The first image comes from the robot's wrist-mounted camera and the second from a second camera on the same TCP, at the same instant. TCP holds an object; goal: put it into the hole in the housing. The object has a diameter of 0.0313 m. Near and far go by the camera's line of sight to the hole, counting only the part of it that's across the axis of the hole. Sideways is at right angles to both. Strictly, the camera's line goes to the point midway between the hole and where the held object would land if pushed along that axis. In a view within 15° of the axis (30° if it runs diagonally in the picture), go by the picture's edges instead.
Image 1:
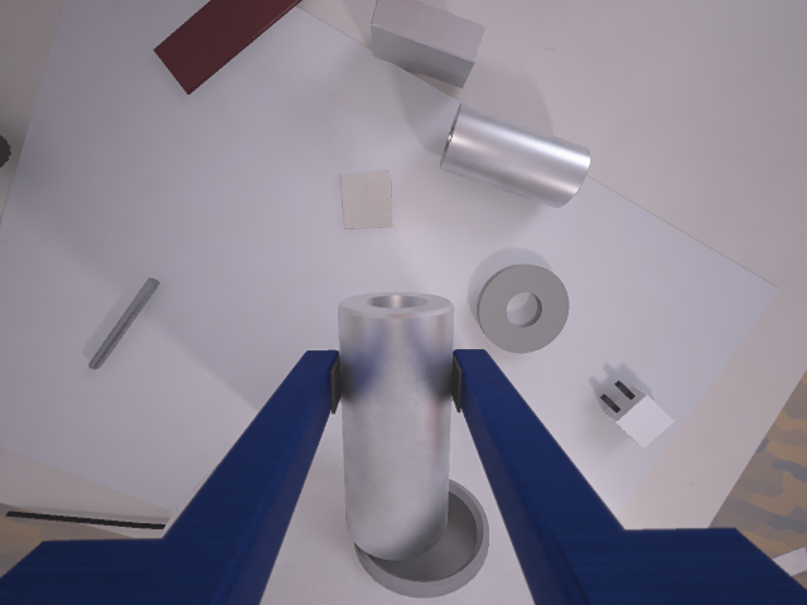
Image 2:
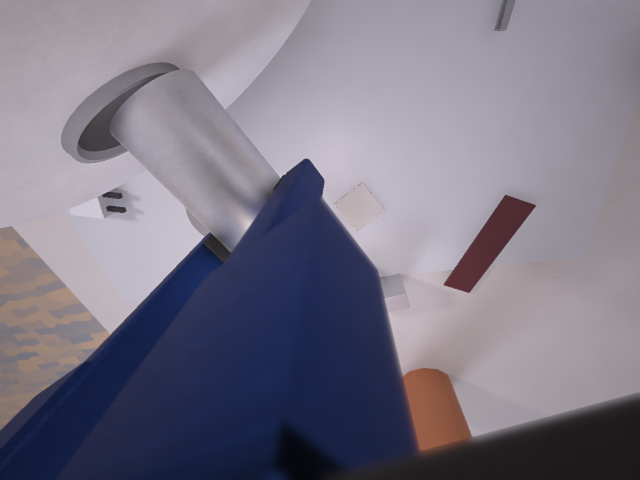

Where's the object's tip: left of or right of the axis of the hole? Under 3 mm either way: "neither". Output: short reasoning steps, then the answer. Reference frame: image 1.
Tip at [396, 512], hole at [420, 519]
Gap along the axis ≈ 0.5 mm
Pushed straight in, it lands at [396, 513]
Its miss has a component of 23.4 px left
Scale that way ≈ 3.25 px/mm
Offset = 23.4 / 3.25 = 7.2 mm
So: left

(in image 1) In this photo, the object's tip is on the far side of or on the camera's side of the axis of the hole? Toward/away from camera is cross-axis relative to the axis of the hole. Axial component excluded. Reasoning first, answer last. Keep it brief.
Image 1: tip at [396, 512], hole at [420, 519]
Image 2: tip at [156, 105], hole at [137, 120]
Let g be the gap along the axis, d the offset away from image 1's camera, and s the offset to the right in image 1
s ≈ -7.2 mm
In image 1 it looks 1.8 mm out along the axis: 0.71 g + 0.7 d + 0.03 s = 1.8
In image 2 it looks 0.0 mm out along the axis: 0.95 g + 0.27 d + 0.16 s = 0.0
Solving: g = 0.6 mm, d = 2.3 mm
So: far side

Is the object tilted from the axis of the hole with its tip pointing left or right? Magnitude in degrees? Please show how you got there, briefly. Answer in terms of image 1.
Tip at [396, 512]
50 mm back along its center line: [396, 360]
If it were straight, that would be at [392, 360]
The difference has a component of 4.1 px right
At about 3.55 px/mm, that's 4.1 / 3.55 = 1.2 mm
Its rear end leans asin(1.2 / 50) = 1° that way, so its tip points left
So: left, 1°
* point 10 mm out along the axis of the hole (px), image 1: [420, 490]
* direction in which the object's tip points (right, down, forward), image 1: [0.00, 0.98, 0.20]
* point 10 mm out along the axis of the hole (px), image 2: [163, 147]
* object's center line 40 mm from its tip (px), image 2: [246, 204]
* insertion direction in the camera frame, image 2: [-0.62, -0.71, -0.34]
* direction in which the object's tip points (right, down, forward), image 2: [-0.60, -0.72, -0.34]
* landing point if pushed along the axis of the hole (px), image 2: [155, 104]

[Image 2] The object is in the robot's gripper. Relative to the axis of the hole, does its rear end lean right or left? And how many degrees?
left, 1°
